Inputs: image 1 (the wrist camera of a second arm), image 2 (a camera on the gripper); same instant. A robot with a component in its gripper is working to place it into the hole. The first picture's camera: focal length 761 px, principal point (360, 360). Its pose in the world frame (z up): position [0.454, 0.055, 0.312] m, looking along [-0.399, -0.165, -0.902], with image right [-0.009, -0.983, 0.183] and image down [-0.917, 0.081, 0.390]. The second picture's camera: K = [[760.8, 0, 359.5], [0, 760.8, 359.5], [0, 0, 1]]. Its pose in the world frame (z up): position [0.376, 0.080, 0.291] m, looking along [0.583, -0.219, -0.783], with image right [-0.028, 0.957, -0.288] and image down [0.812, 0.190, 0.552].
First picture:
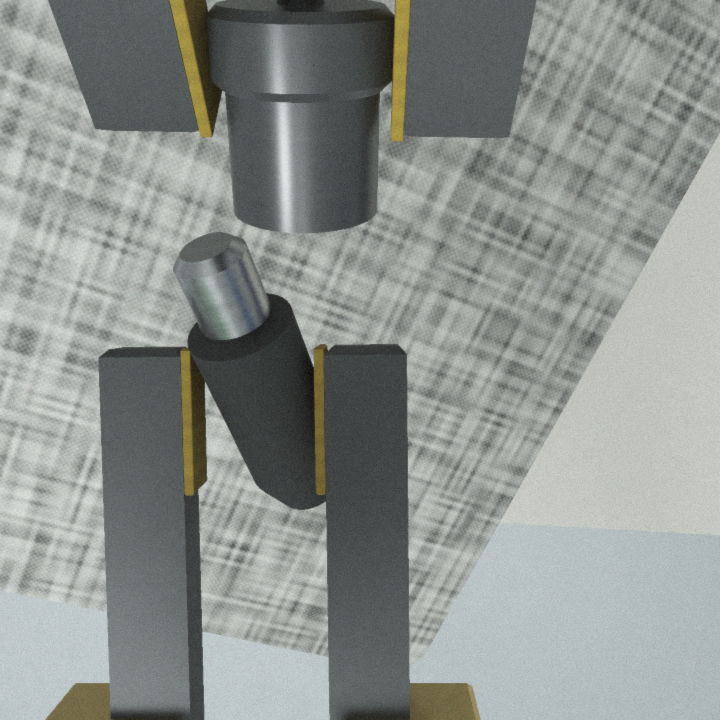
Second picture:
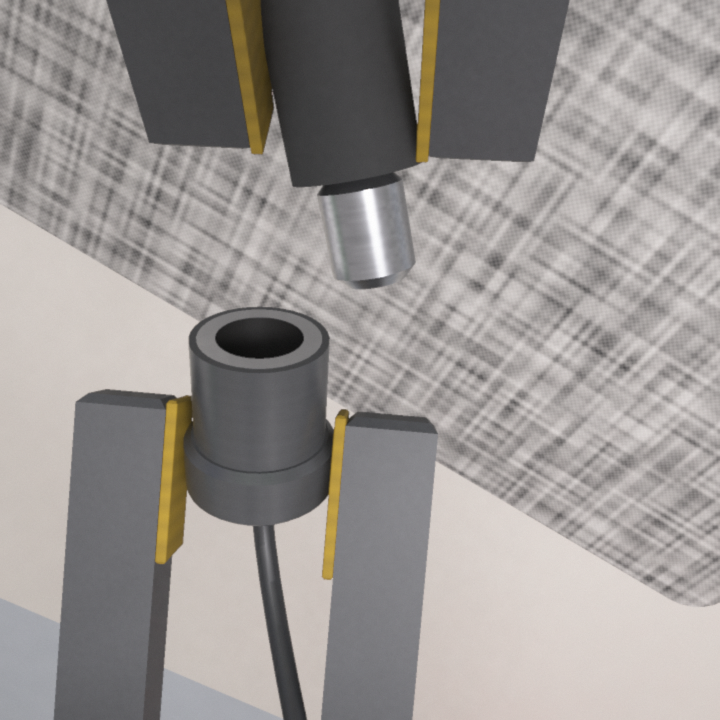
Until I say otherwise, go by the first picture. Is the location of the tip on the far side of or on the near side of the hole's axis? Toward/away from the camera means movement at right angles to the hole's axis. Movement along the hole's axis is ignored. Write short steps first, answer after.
The first picture: tip at (205, 246), hole at (305, 208)
The second picture: tip at (376, 280), hole at (259, 337)
Let g be the gap along the axis, d the offset away from the first picture's camera, and s the offset to the right in the first picture
s ≈ -13.6 mm
In the first picture it looks 5.1 mm out along the axis: 0.95 g - 0.31 d - 0.02 s = 5.1
In the second picture it looks 7.4 mm out along the axis: 0.88 g + 0.44 d + 0.17 s = 7.4
Solving: g = 7.4 mm, d = 7.2 mm
Answer: far side
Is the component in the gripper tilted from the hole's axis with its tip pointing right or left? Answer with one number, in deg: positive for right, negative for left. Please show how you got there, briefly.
Tip at (205, 246)
50 mm back along its center line: (307, 482)
If it were straight, that would be at (231, 520)
The difference has a component of 78.2 px right
At about 5.74 px/mm, that's 78.2 / 5.74 = 13.6 mm
Its back end leans asin(13.6 / 50) = 16° that way, so its tip points left
Answer: -16
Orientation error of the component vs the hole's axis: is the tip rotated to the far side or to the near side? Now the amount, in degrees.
7 degrees to the near side
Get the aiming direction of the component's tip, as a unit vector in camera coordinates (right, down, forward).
[-0.24, -0.76, -0.61]
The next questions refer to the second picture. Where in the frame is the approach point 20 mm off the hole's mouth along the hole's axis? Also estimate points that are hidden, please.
(258, 188)
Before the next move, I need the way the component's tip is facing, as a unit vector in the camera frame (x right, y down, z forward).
[0.18, 0.93, 0.32]
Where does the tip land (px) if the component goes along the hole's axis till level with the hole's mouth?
(372, 330)
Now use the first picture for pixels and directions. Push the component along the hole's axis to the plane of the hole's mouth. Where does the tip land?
(200, 195)
